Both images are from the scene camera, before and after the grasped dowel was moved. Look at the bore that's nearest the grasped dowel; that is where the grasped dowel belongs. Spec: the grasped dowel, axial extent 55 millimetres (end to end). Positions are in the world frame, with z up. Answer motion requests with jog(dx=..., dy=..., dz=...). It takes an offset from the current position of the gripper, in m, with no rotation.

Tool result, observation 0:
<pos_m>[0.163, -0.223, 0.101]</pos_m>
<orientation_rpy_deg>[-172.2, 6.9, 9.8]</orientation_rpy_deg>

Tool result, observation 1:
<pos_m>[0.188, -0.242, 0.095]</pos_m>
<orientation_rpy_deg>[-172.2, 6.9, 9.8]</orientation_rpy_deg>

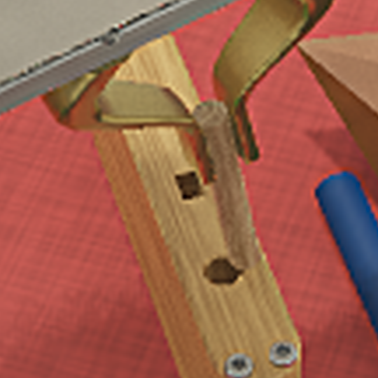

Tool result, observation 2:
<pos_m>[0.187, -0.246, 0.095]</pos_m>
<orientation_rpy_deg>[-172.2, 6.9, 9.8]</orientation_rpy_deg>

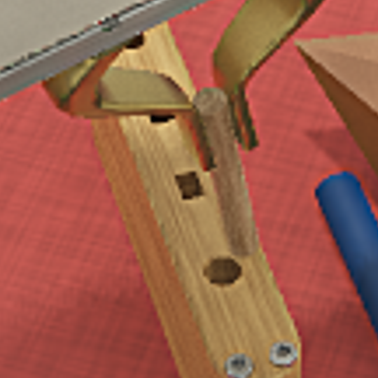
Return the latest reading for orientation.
[-172.2, 6.9, 9.8]
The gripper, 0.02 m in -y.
jog(dx=0.000, dy=-0.020, dz=0.000)
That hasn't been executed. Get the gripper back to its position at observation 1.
jog(dx=0.001, dy=0.004, dz=0.000)
